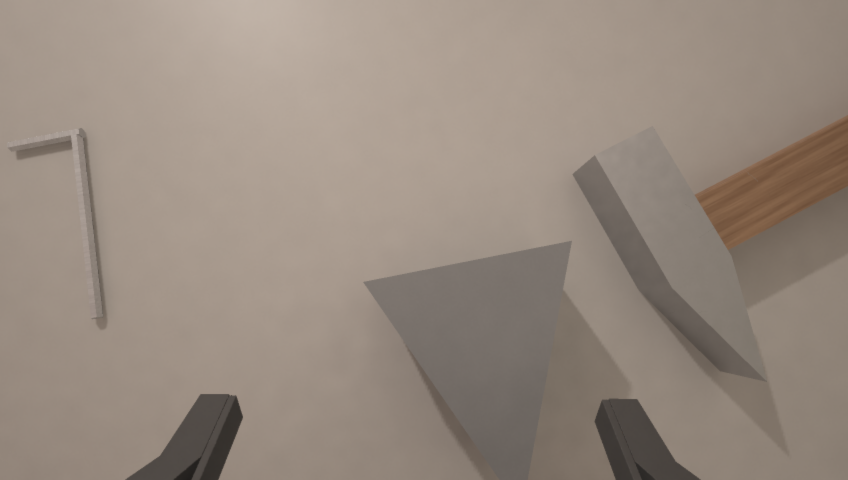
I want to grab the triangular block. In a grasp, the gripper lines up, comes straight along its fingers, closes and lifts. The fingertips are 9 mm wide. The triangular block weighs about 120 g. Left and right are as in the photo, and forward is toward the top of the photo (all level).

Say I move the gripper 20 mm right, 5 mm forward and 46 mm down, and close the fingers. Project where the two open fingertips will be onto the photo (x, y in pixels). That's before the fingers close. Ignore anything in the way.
[345, 362] and [601, 365]

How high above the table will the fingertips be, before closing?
24 mm

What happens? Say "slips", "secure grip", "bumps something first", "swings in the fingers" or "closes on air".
secure grip
